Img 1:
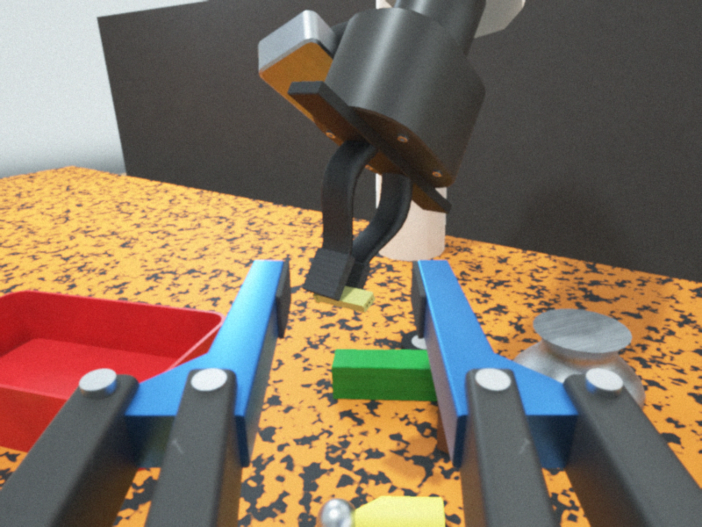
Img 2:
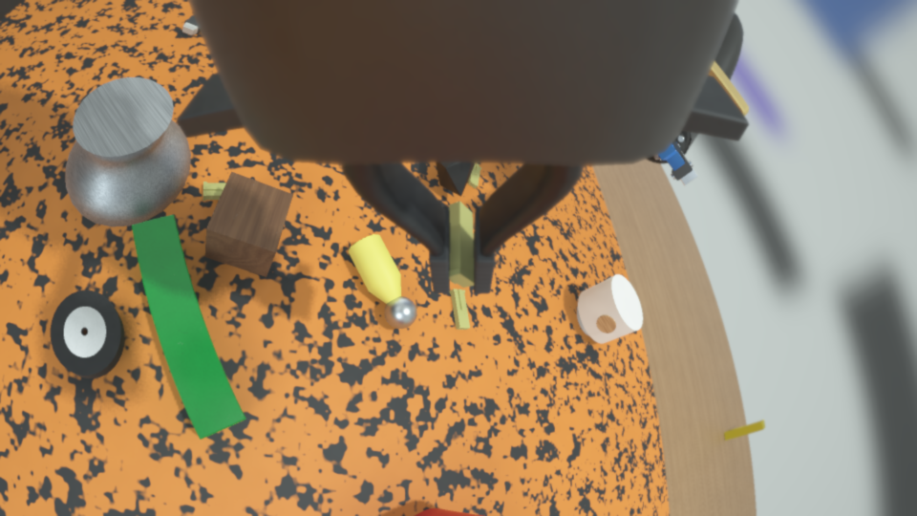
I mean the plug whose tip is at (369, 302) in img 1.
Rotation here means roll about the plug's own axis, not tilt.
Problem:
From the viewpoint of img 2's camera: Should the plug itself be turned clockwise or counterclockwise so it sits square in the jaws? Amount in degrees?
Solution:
clockwise, 31 degrees
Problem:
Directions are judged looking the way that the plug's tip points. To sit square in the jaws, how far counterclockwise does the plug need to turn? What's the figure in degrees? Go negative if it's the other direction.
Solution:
-31
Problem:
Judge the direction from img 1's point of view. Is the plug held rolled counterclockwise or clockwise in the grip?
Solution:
clockwise
